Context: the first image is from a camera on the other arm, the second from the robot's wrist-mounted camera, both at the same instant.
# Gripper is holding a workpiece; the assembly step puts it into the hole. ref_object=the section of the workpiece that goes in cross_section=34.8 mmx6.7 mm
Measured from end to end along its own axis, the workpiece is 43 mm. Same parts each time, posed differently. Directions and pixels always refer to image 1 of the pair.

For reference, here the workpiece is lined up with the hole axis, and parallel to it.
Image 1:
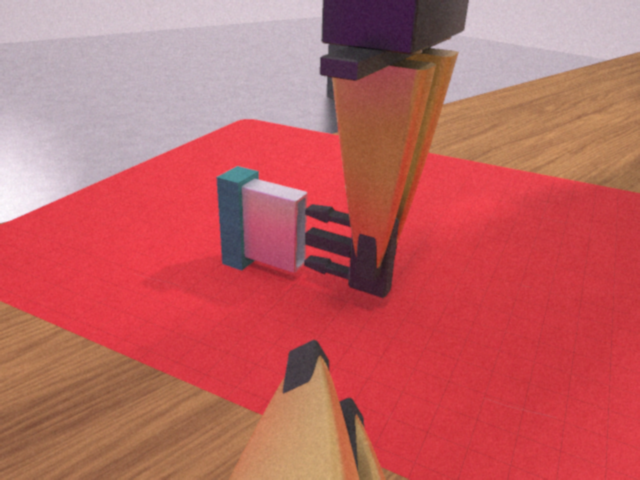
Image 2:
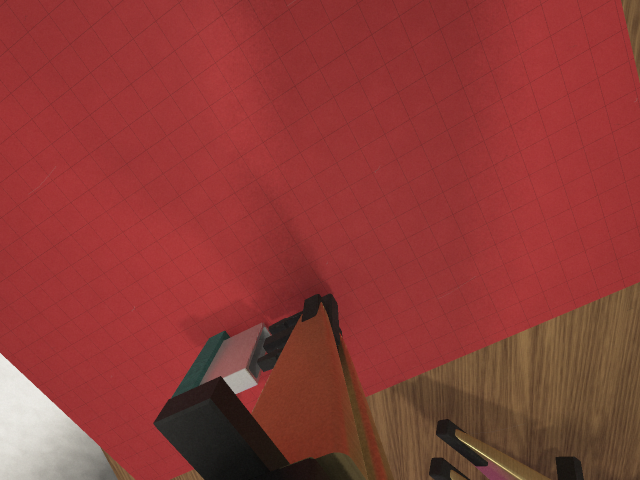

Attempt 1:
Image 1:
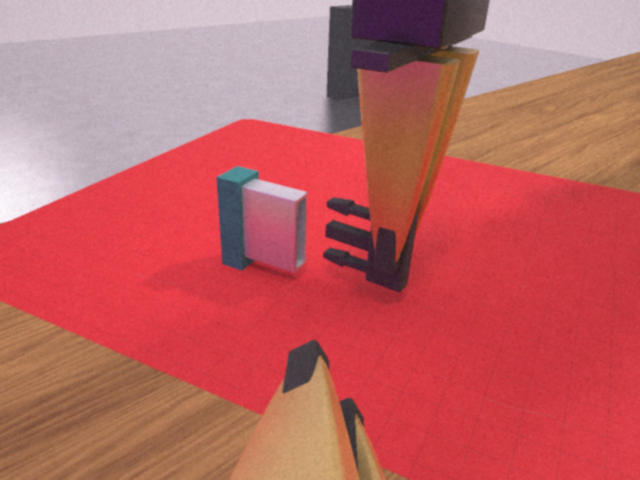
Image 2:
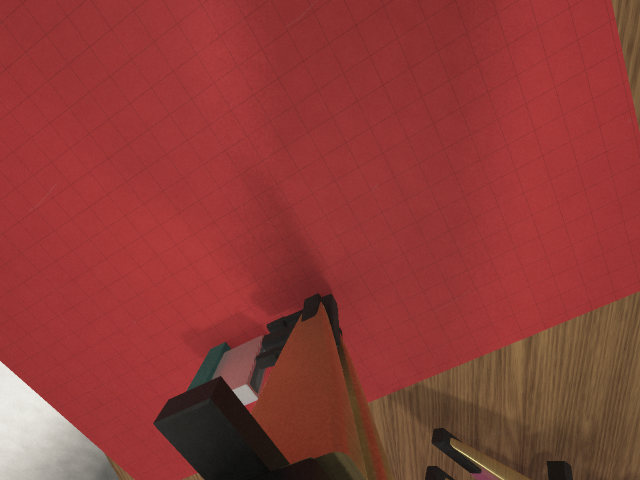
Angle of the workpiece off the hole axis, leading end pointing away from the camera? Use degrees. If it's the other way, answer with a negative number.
+3
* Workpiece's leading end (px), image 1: (328, 227)
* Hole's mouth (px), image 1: (301, 233)
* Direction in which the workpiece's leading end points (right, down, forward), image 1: [-0.85, -0.29, 0.44]
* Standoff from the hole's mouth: 9 mm

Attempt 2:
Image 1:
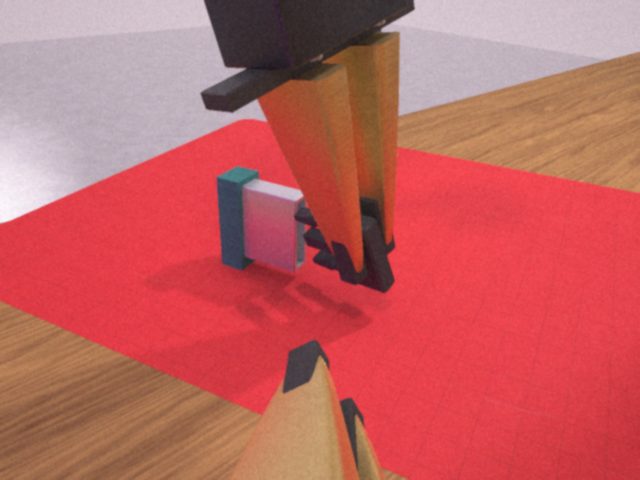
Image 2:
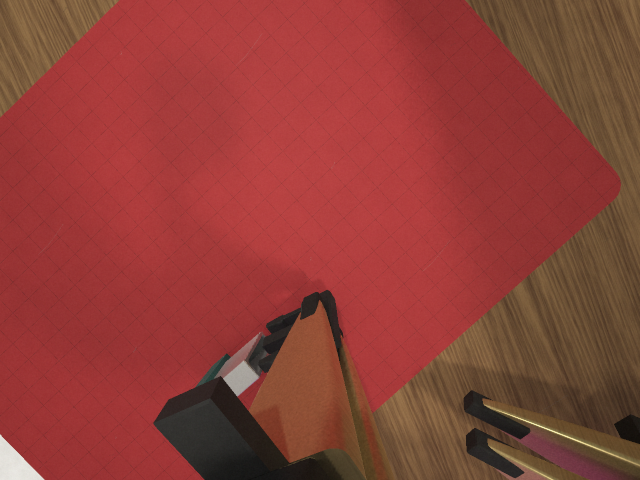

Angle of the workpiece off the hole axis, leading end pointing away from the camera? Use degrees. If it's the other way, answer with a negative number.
+16
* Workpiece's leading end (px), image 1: (308, 236)
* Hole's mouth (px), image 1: (301, 233)
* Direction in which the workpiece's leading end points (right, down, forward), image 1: [-0.74, -0.22, 0.63]
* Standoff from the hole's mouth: 4 mm

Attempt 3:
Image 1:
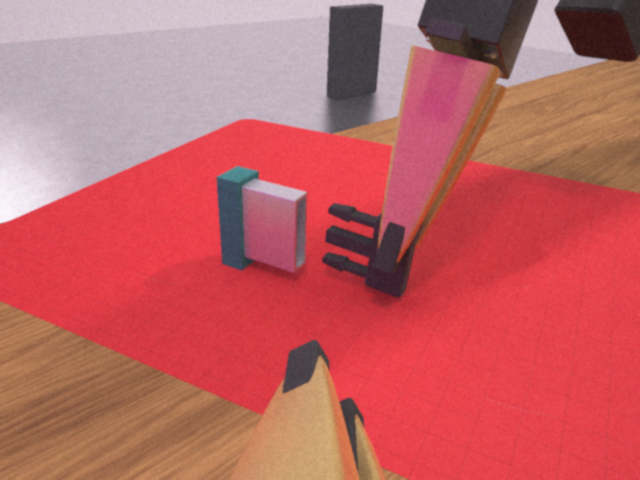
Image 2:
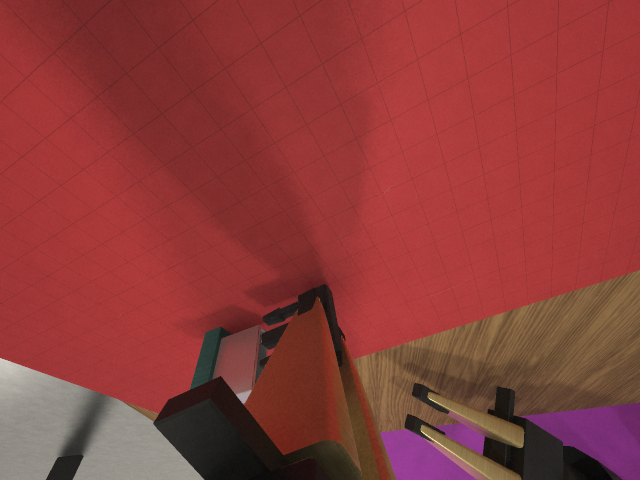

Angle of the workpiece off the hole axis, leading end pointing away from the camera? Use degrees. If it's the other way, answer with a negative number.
-2
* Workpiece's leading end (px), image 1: (328, 233)
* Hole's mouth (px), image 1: (301, 233)
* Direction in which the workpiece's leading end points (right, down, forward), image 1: [-0.88, -0.31, 0.37]
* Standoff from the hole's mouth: 9 mm

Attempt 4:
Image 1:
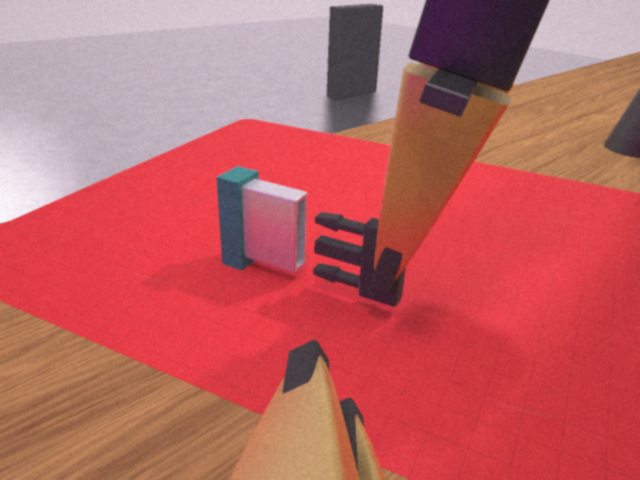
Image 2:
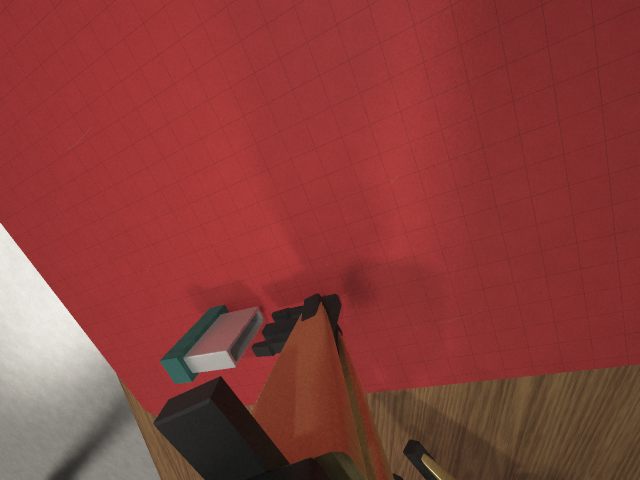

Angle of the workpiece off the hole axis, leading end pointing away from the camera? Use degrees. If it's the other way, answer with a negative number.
-1
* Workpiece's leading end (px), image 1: (317, 243)
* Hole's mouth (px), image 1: (301, 233)
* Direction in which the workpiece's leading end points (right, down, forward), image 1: [-0.89, -0.25, 0.39]
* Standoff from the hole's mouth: 10 mm
